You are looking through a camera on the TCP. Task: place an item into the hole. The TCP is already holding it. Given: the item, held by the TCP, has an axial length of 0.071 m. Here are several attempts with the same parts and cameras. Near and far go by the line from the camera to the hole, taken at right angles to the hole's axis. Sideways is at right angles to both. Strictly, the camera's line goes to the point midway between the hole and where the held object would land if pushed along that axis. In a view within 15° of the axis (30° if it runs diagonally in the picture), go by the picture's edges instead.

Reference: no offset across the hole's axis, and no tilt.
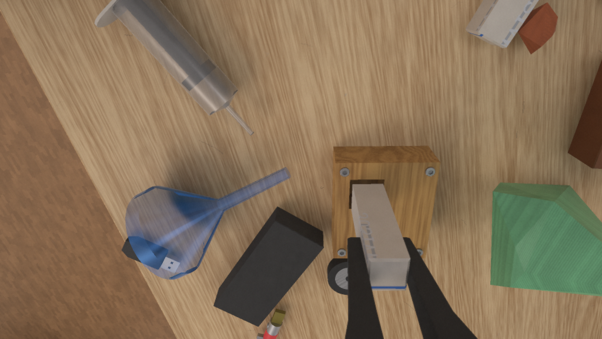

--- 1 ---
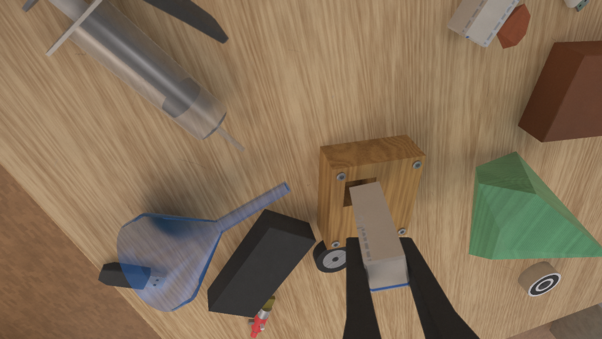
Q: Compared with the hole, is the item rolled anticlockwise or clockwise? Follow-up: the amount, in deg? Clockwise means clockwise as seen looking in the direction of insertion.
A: Anticlockwise, 13 degrees
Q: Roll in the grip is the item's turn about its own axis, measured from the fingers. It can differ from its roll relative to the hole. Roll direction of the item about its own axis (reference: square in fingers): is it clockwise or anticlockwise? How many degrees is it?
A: Anticlockwise, 13 degrees
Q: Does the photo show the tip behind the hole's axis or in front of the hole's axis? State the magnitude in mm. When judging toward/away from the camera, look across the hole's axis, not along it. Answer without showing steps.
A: In front, 4.1 mm
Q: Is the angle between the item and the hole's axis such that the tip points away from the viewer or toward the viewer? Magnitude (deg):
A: Away, 17 degrees
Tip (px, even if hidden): (366,196)
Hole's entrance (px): (359,192)
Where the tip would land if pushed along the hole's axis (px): (360,186)

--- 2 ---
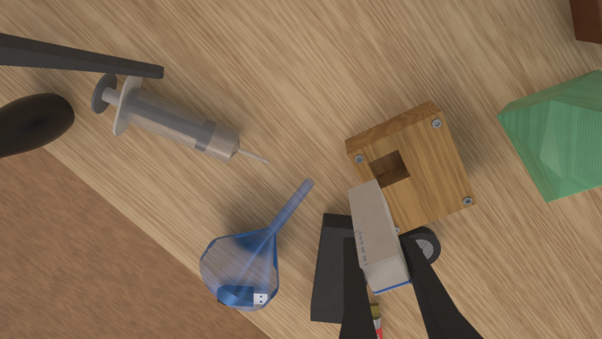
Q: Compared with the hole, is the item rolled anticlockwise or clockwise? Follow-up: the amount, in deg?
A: Clockwise, 1 degree
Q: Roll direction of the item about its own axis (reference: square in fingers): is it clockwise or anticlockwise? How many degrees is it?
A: Anticlockwise, 26 degrees
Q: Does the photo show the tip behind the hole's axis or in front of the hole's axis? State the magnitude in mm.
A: Behind, 3.2 mm
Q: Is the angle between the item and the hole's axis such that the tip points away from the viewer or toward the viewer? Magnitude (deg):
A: Toward, 2 degrees
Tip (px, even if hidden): (367,195)
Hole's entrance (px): (389,169)
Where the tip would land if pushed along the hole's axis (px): (363,182)

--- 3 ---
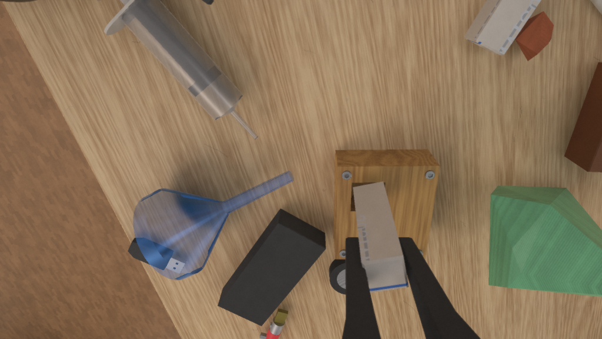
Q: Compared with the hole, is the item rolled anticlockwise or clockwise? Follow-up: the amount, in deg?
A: Anticlockwise, 14 degrees
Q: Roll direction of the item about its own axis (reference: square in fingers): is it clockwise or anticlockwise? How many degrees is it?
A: Anticlockwise, 14 degrees
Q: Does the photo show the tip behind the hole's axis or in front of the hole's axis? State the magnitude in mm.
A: In front, 4.1 mm
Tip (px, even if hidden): (370,196)
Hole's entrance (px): (367,197)
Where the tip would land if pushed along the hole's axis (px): (368,190)

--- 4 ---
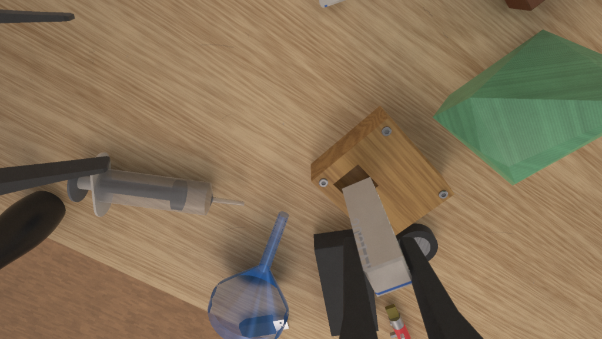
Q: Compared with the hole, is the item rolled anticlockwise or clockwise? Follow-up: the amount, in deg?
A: Clockwise, 18 degrees
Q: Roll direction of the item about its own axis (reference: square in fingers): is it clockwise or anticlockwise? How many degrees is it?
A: Anticlockwise, 24 degrees
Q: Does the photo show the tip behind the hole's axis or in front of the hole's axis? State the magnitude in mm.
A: In front, 1.1 mm
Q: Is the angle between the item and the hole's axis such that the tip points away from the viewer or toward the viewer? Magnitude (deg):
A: Toward, 3 degrees
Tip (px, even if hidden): (361,193)
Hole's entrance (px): (355,184)
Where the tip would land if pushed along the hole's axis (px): (358,182)

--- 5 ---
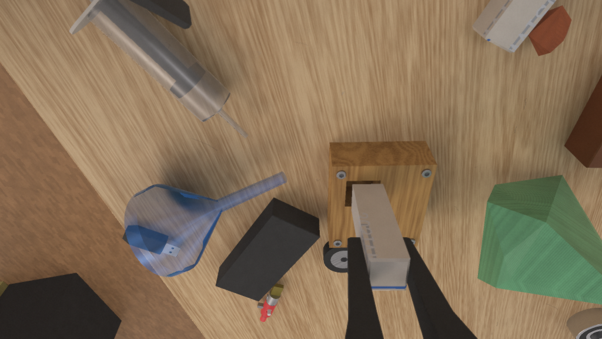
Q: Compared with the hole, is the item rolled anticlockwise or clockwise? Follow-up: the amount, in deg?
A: 0 degrees
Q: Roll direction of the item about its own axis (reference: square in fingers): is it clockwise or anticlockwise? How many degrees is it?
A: 0 degrees
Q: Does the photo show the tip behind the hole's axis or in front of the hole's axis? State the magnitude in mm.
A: In front, 0.9 mm
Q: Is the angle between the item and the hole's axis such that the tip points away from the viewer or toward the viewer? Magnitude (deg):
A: Away, 11 degrees
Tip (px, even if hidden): (366,196)
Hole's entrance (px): (362,193)
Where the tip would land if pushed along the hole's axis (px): (365,192)

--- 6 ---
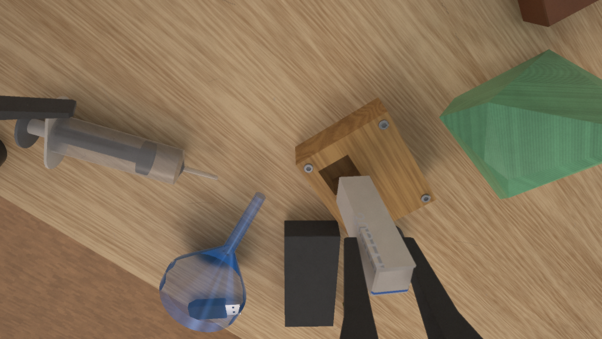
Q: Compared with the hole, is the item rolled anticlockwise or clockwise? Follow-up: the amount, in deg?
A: Clockwise, 35 degrees
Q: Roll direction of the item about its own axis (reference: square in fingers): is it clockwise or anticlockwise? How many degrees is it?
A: Clockwise, 4 degrees
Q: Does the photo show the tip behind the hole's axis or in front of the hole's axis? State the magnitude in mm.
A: Behind, 5.7 mm
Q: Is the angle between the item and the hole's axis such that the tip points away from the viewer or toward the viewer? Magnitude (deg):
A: Toward, 8 degrees
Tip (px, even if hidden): (352,187)
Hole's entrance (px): (341,175)
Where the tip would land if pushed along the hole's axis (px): (350,181)
